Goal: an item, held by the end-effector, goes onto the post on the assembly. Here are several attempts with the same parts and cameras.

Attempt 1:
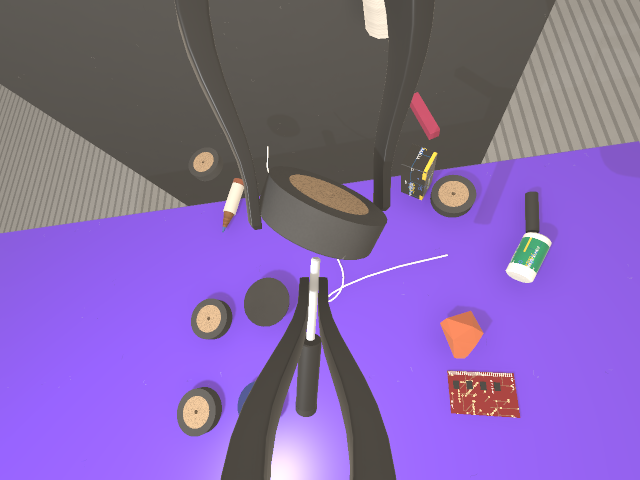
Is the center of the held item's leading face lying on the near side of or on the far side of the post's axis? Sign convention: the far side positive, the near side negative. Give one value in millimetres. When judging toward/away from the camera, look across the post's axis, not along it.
-0.4
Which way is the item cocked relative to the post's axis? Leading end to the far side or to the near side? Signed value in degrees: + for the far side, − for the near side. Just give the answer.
4
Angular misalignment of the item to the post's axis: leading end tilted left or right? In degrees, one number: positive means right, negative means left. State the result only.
-19
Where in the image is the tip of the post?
(315, 258)
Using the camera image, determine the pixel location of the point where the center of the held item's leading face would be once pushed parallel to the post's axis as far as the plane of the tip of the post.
(313, 258)

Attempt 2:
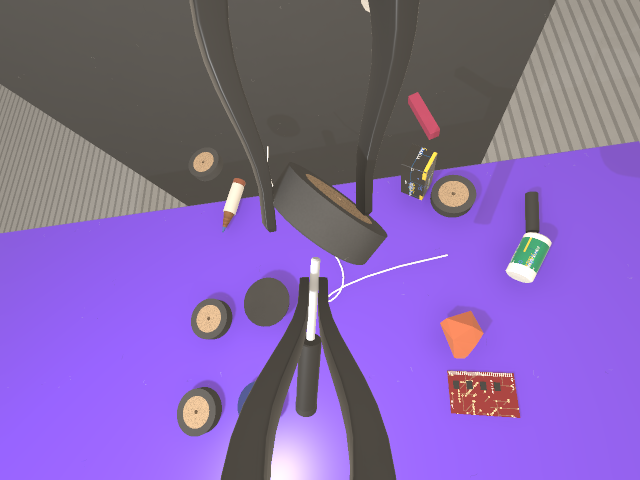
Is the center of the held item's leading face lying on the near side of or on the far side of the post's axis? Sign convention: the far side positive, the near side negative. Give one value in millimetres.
3.0
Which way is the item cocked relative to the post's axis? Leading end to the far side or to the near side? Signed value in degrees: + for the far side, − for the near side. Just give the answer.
-3
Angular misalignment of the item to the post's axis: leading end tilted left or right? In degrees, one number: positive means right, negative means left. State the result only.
-32
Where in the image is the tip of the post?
(315, 258)
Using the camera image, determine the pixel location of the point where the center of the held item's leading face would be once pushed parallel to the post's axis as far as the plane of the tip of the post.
(316, 255)

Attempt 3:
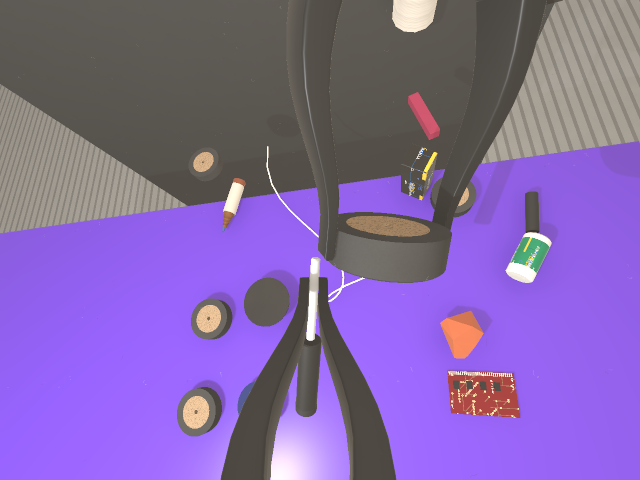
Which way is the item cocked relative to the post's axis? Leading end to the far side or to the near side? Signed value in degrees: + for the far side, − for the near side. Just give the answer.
-4
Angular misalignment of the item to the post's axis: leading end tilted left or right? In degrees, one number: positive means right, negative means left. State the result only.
1
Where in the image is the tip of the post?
(315, 258)
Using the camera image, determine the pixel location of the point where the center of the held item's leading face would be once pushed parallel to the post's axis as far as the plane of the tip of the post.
(382, 263)

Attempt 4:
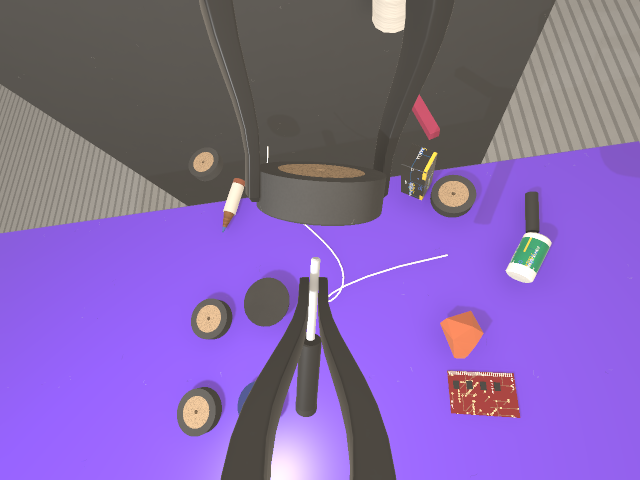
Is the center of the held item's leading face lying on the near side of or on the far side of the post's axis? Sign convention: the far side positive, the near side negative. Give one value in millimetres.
0.0
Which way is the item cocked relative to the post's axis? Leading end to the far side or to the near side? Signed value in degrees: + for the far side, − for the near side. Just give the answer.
0
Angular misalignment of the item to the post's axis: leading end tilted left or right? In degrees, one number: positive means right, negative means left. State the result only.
0
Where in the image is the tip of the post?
(315, 258)
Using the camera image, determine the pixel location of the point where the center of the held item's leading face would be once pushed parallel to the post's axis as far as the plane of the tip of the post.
(315, 258)

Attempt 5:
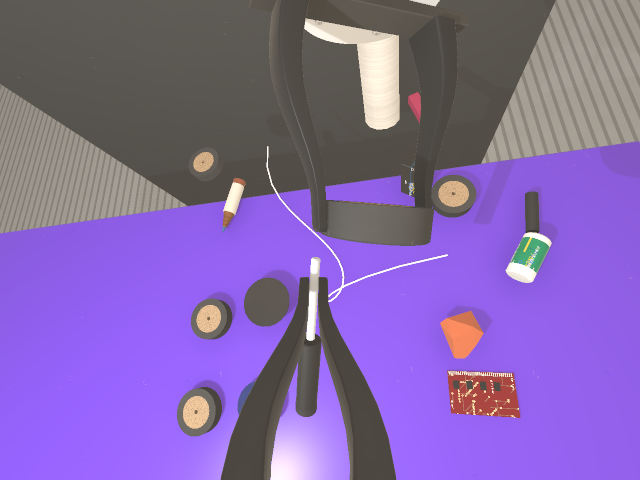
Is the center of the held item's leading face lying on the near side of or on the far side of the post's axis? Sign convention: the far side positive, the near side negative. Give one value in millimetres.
16.8
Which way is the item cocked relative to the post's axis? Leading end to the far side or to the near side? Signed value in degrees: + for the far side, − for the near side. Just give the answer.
-12
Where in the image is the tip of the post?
(315, 258)
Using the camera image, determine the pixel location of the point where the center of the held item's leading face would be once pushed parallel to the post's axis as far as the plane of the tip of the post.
(371, 250)

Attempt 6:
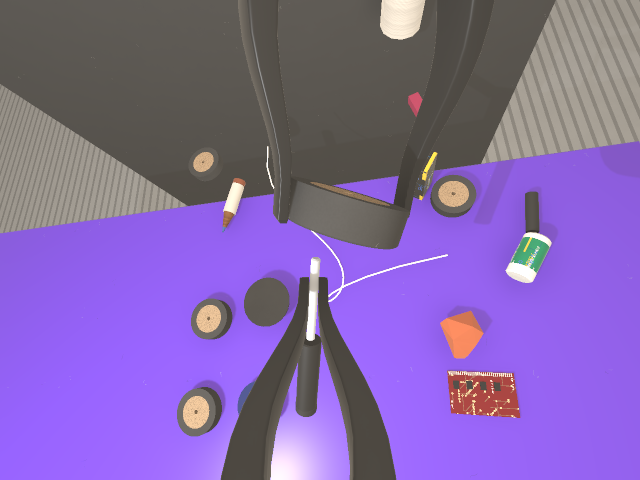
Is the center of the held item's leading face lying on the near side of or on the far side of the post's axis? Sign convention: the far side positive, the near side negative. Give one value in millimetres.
1.7
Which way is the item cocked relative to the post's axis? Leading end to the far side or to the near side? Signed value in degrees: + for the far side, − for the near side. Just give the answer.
-8
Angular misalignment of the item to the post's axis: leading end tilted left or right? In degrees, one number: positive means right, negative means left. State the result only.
-12
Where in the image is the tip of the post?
(315, 258)
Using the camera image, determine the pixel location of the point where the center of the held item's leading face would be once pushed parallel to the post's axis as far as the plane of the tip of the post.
(336, 258)

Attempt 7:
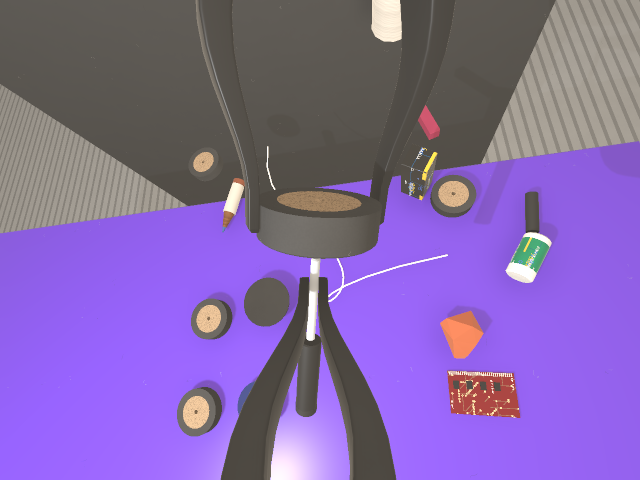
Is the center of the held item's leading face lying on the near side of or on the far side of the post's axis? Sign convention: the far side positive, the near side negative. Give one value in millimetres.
-0.1
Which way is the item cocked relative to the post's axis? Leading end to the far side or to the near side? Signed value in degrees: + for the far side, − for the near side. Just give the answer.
0
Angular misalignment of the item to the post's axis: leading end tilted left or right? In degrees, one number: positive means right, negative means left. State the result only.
0
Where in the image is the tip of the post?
(315, 258)
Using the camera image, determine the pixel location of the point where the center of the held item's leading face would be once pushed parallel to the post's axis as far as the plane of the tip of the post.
(315, 258)
